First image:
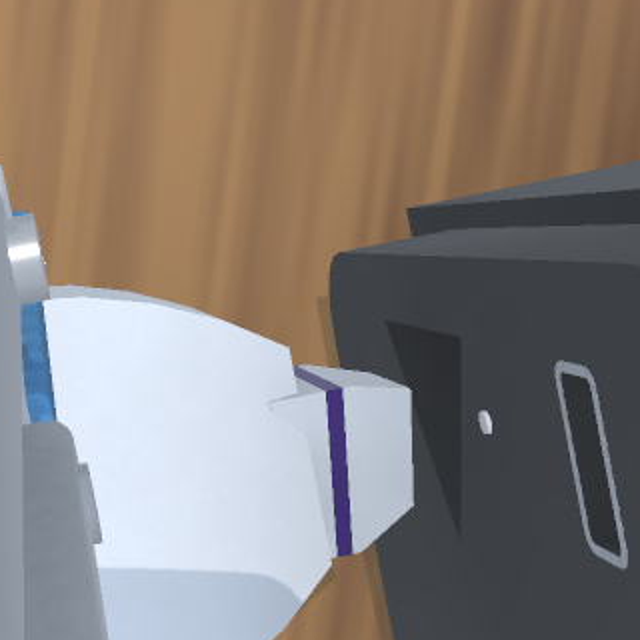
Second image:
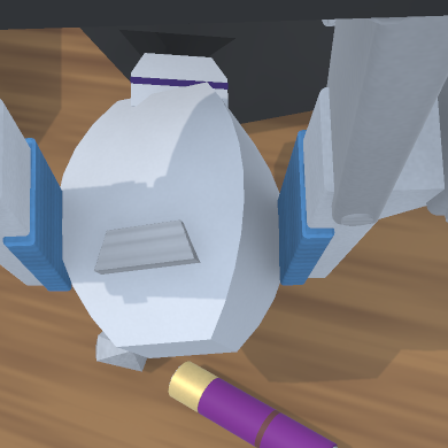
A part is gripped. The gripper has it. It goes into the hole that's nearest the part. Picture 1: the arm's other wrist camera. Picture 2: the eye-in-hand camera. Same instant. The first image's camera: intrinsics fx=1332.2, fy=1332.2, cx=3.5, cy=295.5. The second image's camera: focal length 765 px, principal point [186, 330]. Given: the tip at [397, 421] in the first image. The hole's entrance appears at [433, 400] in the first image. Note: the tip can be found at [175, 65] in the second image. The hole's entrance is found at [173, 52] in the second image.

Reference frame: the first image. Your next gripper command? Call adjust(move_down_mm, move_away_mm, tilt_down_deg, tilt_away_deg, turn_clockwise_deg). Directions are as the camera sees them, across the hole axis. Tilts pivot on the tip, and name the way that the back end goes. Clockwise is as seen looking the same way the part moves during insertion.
adjust(-1.3, 1.2, 0, 0, 0)
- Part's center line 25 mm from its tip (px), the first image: [143, 473]
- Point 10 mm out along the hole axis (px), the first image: [332, 420]
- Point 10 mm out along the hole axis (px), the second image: [173, 93]
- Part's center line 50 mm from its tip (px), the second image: [177, 287]
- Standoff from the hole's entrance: 4 mm
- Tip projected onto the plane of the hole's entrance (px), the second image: [175, 48]
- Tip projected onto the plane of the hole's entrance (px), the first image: [440, 413]
